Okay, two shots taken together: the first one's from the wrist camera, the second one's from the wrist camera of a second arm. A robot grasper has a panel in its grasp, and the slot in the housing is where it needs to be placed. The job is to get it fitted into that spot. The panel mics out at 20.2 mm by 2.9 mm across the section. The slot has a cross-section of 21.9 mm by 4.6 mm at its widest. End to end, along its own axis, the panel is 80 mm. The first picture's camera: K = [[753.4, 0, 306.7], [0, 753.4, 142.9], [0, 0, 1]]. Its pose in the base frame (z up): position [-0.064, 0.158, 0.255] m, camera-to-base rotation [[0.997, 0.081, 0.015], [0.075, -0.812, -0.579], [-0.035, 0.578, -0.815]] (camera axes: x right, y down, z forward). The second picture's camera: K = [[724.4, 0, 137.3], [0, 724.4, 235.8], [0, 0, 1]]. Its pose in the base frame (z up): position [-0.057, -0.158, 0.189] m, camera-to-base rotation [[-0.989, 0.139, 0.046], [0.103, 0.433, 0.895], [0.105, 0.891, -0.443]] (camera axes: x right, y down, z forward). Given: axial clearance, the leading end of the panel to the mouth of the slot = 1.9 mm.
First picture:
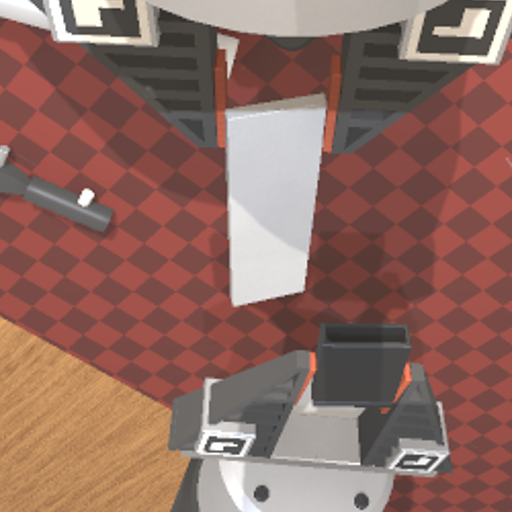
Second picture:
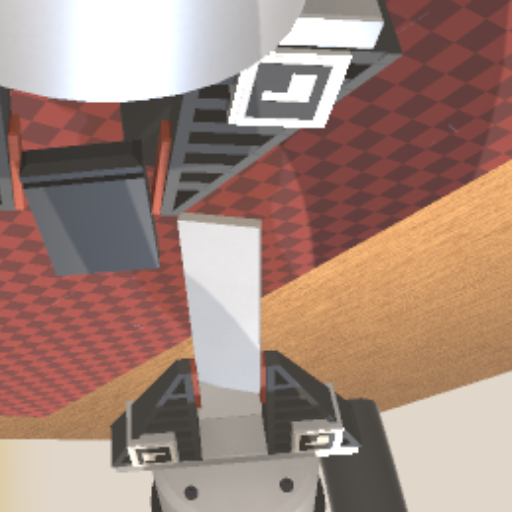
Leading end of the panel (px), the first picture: (267, 294)
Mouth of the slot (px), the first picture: (366, 334)
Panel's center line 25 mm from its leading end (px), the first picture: (269, 248)
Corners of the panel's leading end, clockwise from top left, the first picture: (230, 297), (301, 282), (303, 291), (233, 307)
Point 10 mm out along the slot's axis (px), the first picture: (370, 314)
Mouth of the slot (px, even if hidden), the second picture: (108, 260)
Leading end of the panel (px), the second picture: (218, 219)
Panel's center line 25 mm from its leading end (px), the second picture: (222, 281)
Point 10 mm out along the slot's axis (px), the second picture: (114, 282)
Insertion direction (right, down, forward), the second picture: [-0.12, -0.58, -0.80]
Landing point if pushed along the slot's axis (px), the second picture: (218, 214)
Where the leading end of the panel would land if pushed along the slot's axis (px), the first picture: (267, 298)
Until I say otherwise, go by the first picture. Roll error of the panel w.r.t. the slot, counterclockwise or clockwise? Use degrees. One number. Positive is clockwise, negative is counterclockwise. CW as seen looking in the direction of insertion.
-15
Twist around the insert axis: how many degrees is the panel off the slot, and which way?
15°, counterclockwise
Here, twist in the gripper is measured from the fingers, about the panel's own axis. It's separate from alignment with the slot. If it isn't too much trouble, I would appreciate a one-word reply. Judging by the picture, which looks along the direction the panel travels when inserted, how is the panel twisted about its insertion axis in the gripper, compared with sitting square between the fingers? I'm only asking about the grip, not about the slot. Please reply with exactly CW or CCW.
CCW
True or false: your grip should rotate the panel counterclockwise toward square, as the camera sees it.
False
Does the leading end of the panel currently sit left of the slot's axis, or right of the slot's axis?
Left
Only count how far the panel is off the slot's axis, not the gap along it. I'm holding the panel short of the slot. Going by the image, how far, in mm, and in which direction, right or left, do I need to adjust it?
28.4 mm, right
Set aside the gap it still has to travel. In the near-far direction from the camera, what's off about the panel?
It's too far from the camera.
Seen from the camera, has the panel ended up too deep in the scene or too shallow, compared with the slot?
Too deep
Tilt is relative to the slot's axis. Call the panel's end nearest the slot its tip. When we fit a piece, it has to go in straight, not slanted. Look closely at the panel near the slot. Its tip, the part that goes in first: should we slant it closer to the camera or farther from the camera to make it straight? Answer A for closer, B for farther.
A
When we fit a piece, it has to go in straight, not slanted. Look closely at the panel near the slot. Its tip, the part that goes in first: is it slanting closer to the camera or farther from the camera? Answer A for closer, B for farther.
B
